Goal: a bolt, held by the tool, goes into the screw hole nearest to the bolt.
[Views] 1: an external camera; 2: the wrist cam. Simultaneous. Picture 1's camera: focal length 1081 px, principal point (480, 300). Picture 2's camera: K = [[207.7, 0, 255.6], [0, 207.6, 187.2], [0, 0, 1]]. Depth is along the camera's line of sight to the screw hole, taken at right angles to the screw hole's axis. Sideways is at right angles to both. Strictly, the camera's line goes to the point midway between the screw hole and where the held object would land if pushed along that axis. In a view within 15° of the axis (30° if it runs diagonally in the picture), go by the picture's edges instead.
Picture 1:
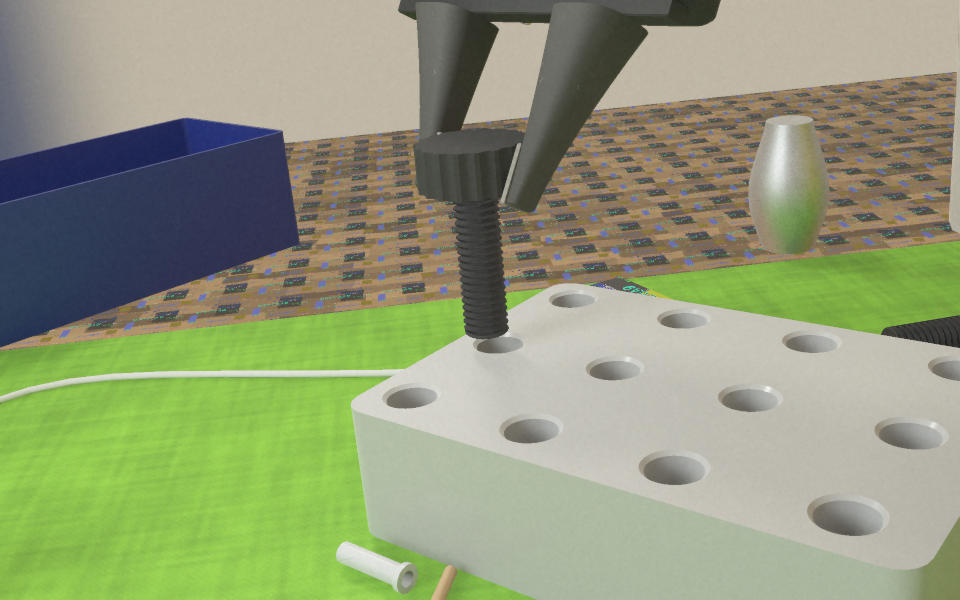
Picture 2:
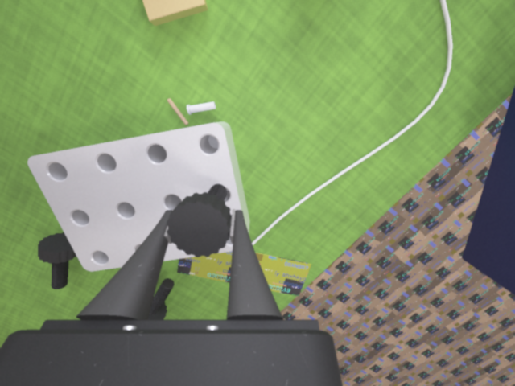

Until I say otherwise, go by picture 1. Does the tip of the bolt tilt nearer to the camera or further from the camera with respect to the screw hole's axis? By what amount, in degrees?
0°
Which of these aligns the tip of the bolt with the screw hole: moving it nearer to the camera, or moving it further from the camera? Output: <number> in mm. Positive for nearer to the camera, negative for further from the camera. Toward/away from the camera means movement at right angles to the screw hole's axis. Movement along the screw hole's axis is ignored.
-4.7
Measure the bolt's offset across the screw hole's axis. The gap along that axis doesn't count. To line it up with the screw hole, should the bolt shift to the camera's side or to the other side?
the other side
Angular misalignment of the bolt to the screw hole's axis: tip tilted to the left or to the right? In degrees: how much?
0°
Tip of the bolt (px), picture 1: (486, 331)
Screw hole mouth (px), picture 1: (499, 342)
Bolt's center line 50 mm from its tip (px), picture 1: (475, 194)
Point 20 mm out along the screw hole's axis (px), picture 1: (495, 290)
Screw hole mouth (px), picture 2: (221, 195)
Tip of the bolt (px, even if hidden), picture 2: (218, 191)
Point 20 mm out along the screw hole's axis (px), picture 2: (217, 203)
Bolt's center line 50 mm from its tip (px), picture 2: (205, 216)
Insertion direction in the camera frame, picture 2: [0.00, -0.32, 0.95]
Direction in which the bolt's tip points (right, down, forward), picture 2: [0.01, -0.33, 0.94]
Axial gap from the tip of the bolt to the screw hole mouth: 6.8 mm
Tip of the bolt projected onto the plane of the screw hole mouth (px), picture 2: (219, 189)
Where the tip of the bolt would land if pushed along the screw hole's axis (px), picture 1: (488, 348)
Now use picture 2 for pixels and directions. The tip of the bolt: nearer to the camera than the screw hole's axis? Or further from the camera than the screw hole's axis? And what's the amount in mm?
Nearer, 5.2 mm
